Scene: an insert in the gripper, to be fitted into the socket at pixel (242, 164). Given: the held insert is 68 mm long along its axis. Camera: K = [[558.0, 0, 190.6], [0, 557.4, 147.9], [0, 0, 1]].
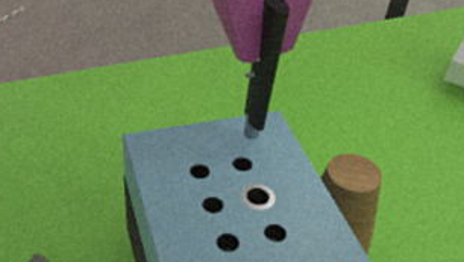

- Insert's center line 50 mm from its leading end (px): (268, 41)

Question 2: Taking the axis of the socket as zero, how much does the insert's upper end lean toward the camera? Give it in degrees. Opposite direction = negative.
-3

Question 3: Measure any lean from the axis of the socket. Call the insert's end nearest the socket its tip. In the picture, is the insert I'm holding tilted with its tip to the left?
Yes

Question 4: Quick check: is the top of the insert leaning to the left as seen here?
No.
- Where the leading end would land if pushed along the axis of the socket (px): (250, 141)
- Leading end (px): (251, 134)
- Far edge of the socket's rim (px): (243, 157)

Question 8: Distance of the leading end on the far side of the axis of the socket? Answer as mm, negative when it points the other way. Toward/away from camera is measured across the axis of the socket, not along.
16.3

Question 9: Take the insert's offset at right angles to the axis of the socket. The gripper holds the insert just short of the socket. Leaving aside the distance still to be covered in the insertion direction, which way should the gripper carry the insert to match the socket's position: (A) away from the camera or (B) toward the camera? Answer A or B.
B
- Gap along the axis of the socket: 4.2 mm
